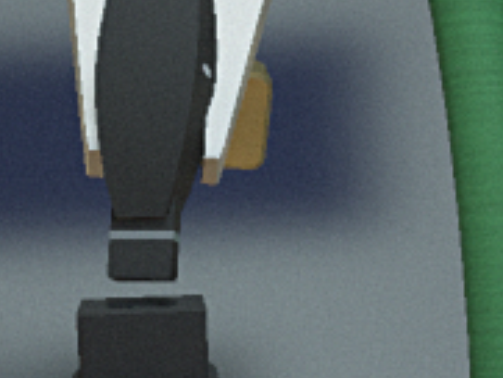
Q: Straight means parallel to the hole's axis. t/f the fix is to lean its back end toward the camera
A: true
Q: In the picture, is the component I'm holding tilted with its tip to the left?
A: Yes
